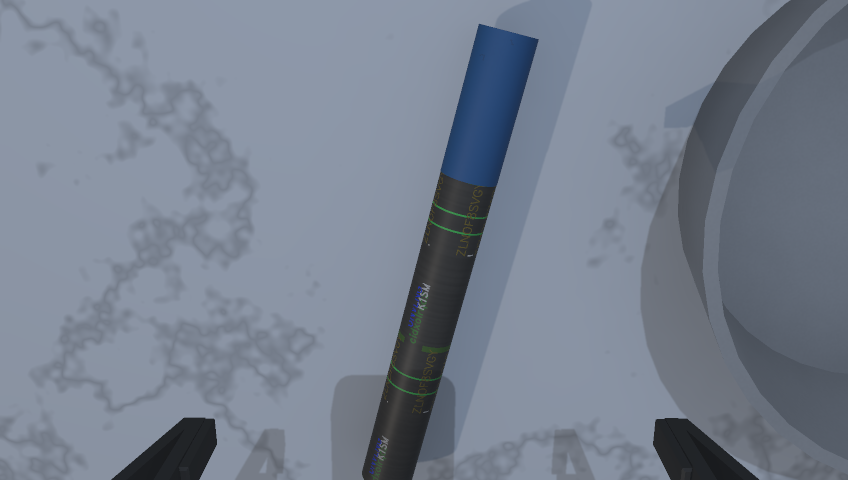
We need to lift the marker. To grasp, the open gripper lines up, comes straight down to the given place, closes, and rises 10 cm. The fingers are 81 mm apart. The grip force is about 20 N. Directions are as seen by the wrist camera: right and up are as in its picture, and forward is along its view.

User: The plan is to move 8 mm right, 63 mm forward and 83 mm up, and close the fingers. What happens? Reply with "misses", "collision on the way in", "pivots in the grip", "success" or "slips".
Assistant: success

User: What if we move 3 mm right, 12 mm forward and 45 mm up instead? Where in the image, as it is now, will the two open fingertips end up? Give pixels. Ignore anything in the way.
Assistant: (248, 191) and (649, 189)

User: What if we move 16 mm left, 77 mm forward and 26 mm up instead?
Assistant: (237, 273) and (516, 273)
